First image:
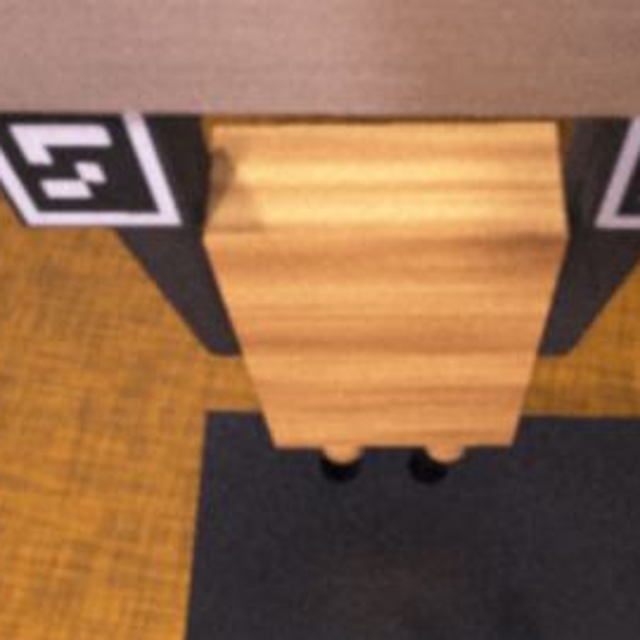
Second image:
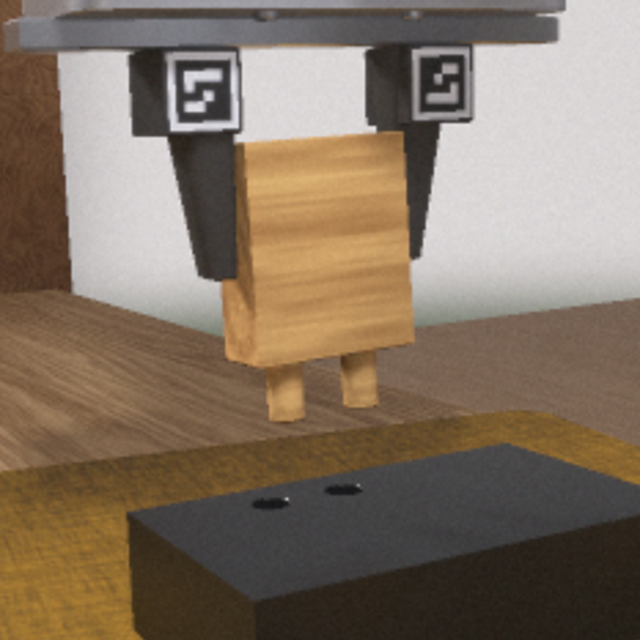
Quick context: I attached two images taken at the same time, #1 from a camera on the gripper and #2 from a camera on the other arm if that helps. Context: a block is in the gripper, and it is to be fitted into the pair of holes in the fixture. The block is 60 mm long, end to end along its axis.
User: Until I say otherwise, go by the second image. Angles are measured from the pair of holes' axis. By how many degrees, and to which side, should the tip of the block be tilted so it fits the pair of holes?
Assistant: 2° to the left

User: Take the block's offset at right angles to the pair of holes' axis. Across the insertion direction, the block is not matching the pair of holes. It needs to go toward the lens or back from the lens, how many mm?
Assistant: Back from the lens, 3.6 mm.

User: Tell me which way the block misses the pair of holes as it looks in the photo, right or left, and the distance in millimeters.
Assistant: Right, 4.4 millimeters

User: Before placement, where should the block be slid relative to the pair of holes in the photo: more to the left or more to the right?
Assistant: It should be slid more to the left.

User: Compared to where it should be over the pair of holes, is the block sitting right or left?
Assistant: right
